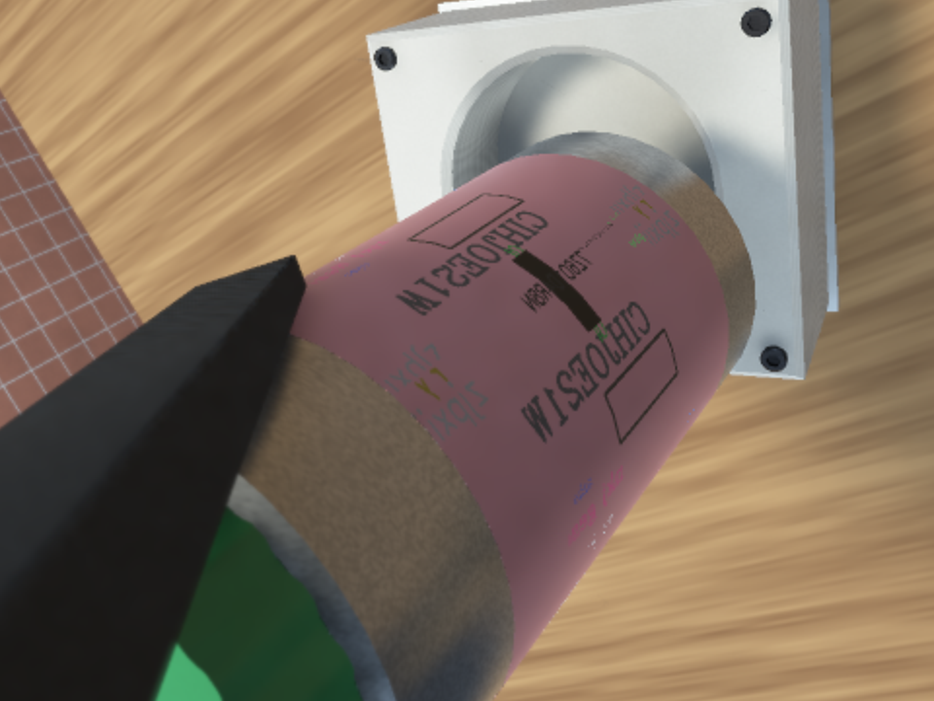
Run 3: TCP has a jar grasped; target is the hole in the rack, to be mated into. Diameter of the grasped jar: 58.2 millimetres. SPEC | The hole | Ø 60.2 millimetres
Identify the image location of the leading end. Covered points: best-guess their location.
(608, 272)

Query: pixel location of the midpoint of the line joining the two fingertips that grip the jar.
(331, 494)

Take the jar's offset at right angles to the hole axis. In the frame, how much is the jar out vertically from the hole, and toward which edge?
7.4 mm, toward the bottom edge

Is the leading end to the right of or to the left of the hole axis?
right

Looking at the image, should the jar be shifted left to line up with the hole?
Yes

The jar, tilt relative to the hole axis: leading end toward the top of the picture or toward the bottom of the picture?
up

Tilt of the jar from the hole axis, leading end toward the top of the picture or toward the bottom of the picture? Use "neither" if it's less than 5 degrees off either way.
neither

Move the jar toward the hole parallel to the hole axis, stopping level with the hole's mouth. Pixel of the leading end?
(639, 237)

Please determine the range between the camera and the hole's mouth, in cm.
21.2 cm

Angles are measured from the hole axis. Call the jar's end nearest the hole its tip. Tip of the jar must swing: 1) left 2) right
1

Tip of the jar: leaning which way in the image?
Right

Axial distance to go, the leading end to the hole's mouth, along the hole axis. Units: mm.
20.9 mm

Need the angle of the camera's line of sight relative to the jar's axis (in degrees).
34 degrees

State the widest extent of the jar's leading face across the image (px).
281 px

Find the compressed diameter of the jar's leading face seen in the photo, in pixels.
231 px

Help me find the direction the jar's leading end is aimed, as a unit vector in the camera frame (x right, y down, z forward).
[0.56, -0.35, 0.75]

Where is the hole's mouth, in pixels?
(571, 193)

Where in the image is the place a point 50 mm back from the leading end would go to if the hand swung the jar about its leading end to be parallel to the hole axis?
(507, 390)

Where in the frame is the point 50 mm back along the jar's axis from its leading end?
(473, 393)

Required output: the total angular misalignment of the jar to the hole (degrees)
7 degrees
